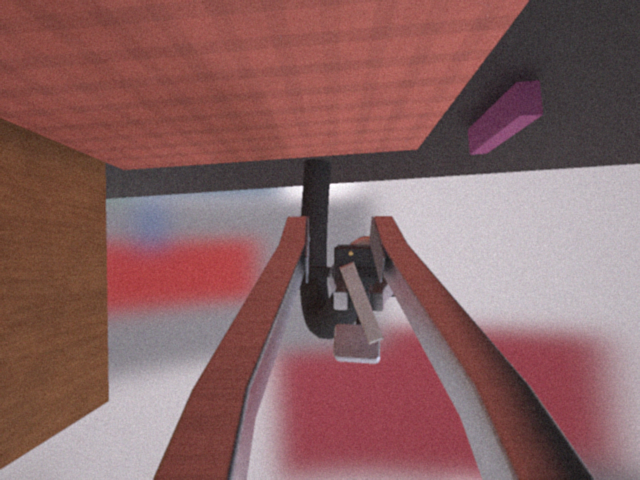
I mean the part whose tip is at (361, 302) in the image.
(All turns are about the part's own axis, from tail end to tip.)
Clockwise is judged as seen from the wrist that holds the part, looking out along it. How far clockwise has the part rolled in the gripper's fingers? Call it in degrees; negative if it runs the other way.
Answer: 22.3
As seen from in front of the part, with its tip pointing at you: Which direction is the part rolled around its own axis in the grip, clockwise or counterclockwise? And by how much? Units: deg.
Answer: Counterclockwise, 22.3°
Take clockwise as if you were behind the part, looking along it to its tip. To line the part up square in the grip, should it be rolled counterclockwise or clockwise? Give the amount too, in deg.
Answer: Counterclockwise, 22.3°
